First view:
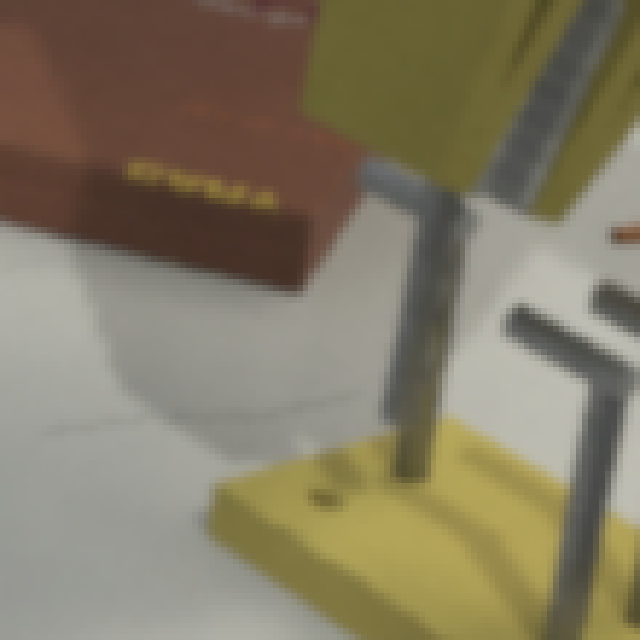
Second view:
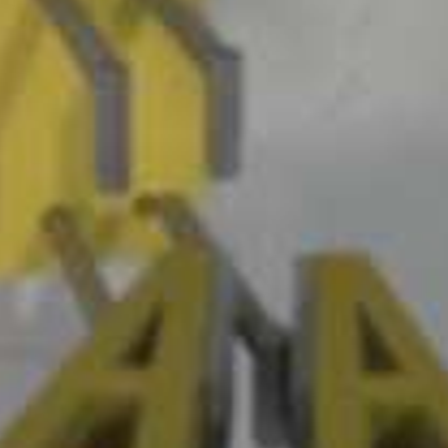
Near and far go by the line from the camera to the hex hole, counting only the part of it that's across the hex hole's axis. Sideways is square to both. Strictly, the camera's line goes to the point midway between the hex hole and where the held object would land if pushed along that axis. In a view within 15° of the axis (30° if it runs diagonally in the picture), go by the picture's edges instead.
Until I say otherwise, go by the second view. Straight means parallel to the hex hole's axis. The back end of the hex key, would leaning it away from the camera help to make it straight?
Yes

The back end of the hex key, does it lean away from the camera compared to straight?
No

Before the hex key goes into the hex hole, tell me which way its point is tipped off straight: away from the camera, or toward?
Away

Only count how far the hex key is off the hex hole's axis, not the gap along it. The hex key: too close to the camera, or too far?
Too close

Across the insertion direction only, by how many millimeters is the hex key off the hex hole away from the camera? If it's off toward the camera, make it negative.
-6.1 mm
